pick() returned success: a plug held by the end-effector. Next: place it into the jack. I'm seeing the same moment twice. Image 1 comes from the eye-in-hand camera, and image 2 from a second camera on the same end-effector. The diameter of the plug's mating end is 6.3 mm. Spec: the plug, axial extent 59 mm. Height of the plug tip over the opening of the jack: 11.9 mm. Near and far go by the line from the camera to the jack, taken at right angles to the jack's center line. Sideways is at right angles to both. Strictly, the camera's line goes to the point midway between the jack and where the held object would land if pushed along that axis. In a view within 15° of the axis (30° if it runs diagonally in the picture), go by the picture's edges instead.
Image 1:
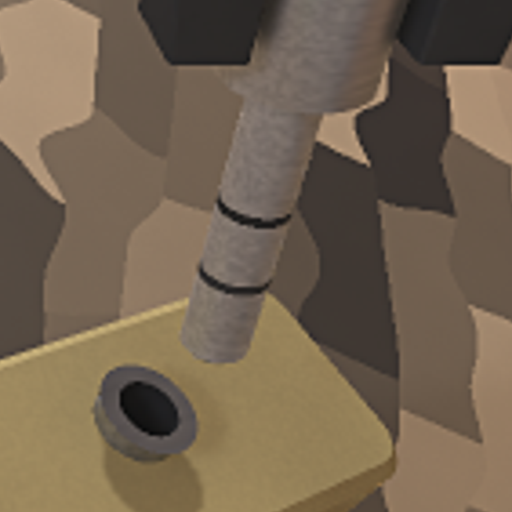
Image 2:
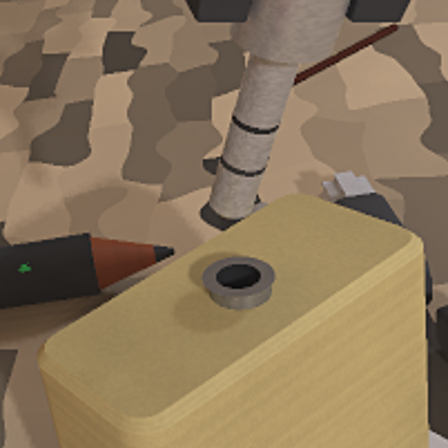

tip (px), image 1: [211, 349]
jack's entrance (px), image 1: [148, 409]
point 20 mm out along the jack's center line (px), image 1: [258, 291]
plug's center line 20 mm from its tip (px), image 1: [263, 174]
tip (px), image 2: [228, 209]
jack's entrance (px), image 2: [238, 276]
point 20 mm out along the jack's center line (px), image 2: [223, 165]
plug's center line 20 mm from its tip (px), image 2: [261, 100]
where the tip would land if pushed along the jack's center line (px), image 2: [237, 273]
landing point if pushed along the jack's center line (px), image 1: [149, 416]
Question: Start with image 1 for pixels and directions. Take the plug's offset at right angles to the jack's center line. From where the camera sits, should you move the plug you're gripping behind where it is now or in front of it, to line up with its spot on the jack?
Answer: Behind
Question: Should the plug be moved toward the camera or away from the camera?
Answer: away from the camera
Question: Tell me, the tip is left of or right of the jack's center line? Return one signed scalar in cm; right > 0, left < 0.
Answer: +0.05
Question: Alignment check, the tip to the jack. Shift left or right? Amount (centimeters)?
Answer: left, 0.05 cm
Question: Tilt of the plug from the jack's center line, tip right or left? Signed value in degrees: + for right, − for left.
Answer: +20
